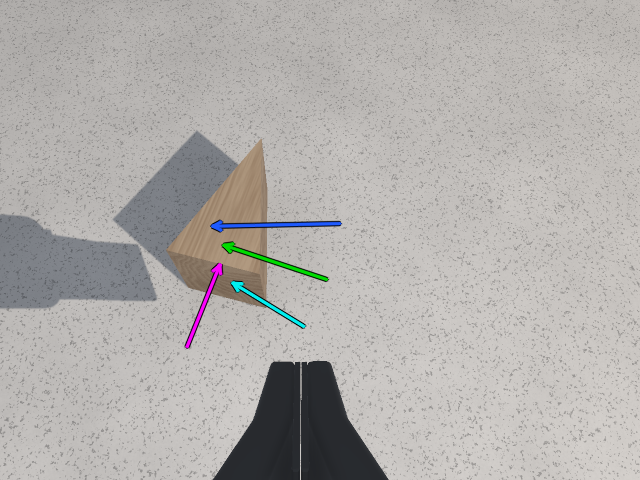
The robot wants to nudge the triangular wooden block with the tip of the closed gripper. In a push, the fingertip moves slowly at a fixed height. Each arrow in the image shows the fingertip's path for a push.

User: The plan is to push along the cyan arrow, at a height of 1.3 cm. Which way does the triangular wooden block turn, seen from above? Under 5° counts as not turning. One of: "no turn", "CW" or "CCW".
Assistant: CW
